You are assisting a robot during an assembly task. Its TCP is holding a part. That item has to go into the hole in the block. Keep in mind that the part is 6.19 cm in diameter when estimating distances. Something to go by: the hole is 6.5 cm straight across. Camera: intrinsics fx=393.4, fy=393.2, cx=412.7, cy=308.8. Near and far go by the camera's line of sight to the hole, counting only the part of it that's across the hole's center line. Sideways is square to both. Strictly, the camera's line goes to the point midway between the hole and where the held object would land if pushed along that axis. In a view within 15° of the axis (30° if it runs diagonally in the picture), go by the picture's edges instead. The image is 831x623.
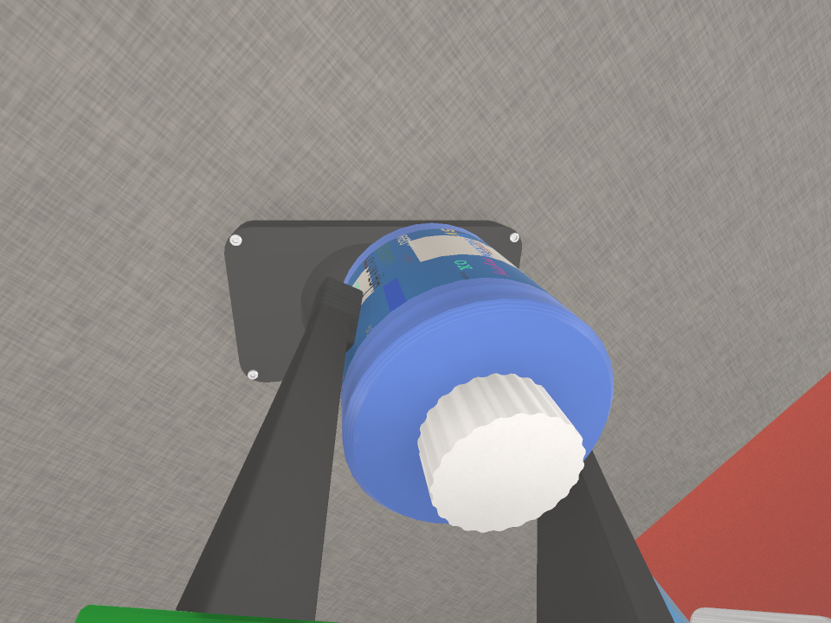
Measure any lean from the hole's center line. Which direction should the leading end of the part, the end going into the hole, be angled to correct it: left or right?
left
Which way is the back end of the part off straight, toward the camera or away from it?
Away from the camera, by 2°.
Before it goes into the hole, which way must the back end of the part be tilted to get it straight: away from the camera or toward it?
The back end must be tilted 2° toward the camera.
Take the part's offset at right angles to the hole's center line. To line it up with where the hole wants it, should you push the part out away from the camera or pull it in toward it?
Push out
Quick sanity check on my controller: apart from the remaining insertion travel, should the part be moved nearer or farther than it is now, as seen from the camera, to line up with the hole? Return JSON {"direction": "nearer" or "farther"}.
{"direction": "farther"}
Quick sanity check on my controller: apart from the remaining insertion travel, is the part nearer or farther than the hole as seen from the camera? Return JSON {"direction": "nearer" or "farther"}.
{"direction": "nearer"}
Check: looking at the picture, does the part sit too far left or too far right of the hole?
Too far right
